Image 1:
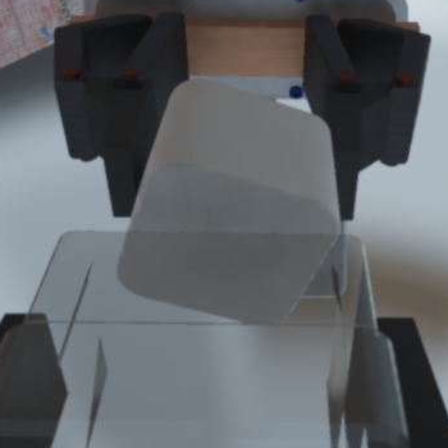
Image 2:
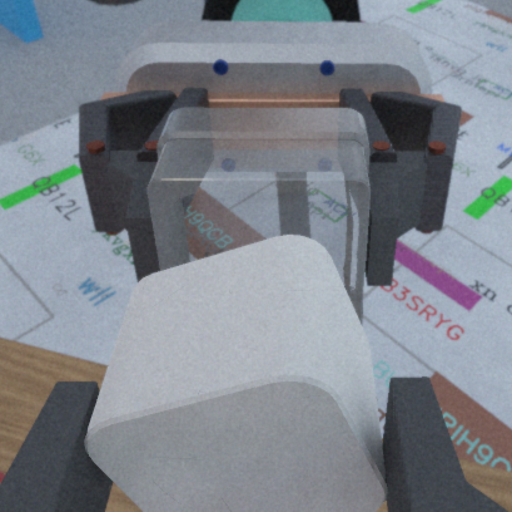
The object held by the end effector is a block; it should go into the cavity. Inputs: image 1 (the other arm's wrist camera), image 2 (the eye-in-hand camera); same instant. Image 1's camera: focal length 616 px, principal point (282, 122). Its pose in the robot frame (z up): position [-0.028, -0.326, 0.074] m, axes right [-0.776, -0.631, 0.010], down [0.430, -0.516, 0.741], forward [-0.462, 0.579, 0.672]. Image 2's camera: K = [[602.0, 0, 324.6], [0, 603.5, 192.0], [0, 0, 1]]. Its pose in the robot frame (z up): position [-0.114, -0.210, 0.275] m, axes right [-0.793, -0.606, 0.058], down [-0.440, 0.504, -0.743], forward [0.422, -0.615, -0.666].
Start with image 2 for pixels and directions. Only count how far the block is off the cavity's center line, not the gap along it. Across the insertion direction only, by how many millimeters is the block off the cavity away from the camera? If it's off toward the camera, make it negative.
-2.6 mm
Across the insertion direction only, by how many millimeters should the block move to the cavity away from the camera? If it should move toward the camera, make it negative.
+2.6 mm
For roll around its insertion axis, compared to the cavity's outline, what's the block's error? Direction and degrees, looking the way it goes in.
Counterclockwise 20°
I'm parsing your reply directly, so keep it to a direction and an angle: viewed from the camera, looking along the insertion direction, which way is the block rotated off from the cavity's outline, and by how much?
counterclockwise 20°
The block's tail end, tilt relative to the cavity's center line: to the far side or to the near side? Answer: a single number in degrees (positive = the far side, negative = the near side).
1
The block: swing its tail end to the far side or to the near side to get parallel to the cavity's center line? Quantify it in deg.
1 degree to the near side
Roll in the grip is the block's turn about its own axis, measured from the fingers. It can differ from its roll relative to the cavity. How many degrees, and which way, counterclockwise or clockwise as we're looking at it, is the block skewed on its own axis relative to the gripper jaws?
20 degrees counterclockwise
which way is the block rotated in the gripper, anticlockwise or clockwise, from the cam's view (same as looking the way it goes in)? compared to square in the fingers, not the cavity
anticlockwise
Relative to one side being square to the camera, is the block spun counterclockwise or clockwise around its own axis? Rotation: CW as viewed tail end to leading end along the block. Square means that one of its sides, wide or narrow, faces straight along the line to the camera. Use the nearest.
Counterclockwise
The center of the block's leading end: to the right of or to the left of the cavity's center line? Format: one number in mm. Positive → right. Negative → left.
-0.4
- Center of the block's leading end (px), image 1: (224, 254)
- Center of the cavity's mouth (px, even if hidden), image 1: (216, 331)
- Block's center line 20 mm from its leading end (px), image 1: (231, 188)
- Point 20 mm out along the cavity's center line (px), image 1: (225, 246)
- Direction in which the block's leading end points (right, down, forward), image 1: [0.00, 0.57, -0.82]
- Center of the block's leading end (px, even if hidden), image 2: (256, 324)
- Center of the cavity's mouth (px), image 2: (263, 266)
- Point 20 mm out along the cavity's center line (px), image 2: (257, 332)
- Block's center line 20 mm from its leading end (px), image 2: (249, 413)
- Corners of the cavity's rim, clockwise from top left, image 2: (162, 192), (355, 192), (347, 328), (183, 330)
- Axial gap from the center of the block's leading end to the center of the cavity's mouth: 20.6 mm
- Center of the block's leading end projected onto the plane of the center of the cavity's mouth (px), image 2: (261, 257)
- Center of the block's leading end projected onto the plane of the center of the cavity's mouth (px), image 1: (216, 341)
